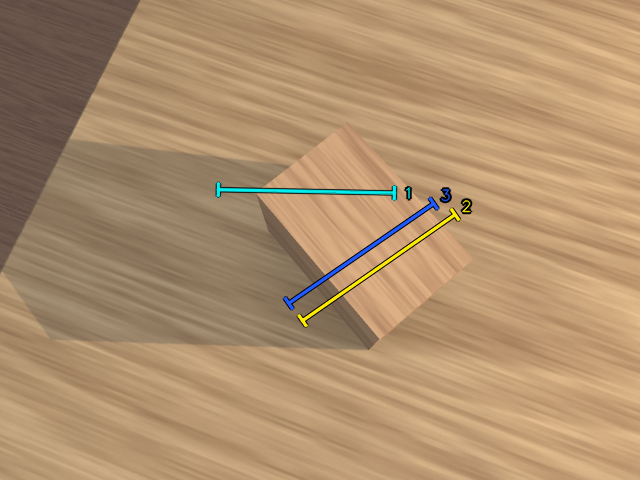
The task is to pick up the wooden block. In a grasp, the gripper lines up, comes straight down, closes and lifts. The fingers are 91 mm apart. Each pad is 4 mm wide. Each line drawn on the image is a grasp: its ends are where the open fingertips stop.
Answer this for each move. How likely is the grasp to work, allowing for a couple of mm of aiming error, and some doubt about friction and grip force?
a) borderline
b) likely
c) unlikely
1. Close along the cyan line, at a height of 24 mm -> c
